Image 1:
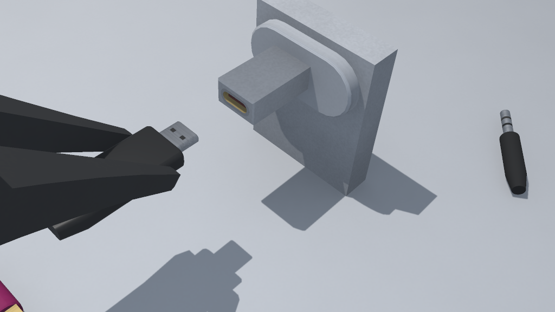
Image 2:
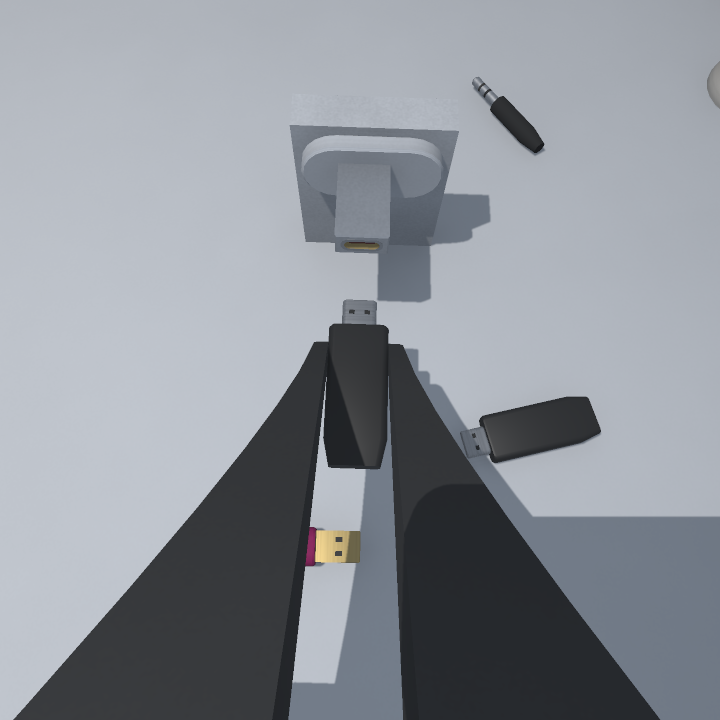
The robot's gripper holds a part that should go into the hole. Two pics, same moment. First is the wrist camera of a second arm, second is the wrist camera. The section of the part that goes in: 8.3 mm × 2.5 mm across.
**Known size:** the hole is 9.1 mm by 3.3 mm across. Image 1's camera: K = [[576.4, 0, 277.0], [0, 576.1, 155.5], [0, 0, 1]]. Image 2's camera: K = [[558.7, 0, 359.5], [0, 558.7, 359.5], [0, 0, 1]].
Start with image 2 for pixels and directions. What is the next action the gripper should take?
It's lined up and straight, so guide it straight in.
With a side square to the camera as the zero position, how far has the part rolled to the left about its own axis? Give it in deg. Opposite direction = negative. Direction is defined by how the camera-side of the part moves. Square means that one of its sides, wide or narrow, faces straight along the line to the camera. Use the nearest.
0
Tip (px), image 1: (188, 130)
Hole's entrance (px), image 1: (234, 102)
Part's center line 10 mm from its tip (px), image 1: (156, 150)
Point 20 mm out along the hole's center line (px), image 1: (176, 139)
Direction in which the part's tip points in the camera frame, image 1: [0.69, -0.51, 0.52]
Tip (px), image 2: (359, 301)
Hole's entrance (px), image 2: (361, 245)
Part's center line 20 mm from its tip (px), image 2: (357, 379)
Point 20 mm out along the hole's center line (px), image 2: (359, 316)
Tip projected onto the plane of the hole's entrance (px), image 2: (361, 245)
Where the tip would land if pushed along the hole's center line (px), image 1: (234, 101)
